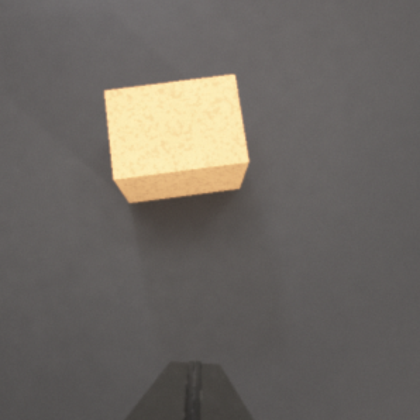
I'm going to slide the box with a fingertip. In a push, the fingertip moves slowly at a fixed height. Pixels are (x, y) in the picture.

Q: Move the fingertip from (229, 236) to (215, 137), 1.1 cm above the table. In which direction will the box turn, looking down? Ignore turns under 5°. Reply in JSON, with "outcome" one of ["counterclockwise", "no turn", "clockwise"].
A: {"outcome": "counterclockwise"}
